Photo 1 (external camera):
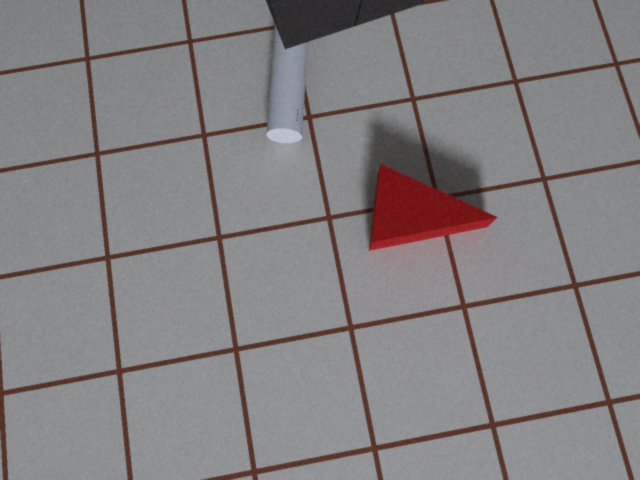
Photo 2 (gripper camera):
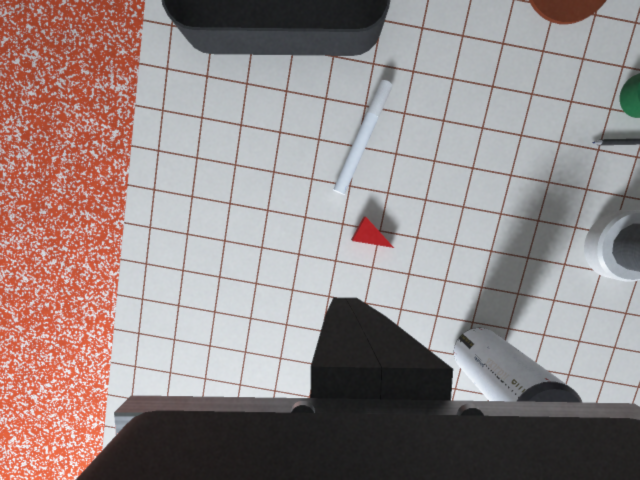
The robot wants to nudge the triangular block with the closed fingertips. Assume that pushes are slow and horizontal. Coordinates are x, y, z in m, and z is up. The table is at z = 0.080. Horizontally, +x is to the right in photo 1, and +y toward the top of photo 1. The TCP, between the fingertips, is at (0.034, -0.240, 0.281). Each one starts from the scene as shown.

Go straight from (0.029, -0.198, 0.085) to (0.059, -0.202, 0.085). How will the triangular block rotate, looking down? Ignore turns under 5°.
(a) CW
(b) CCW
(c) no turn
c

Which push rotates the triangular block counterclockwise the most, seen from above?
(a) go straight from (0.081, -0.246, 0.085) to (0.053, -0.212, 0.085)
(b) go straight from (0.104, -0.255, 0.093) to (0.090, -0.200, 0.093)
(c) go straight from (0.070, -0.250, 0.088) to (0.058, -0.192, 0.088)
(b)

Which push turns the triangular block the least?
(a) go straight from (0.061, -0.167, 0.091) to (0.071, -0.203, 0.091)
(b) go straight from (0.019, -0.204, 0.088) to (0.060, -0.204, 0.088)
(b)

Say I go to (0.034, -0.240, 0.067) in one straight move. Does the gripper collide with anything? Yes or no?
Yes

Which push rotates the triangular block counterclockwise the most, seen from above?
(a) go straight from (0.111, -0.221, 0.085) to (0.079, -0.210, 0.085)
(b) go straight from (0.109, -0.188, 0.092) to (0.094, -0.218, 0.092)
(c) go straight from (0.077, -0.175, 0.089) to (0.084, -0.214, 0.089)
(a)

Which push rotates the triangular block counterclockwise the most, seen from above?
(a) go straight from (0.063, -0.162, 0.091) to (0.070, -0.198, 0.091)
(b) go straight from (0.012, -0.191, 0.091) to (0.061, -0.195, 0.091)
(a)
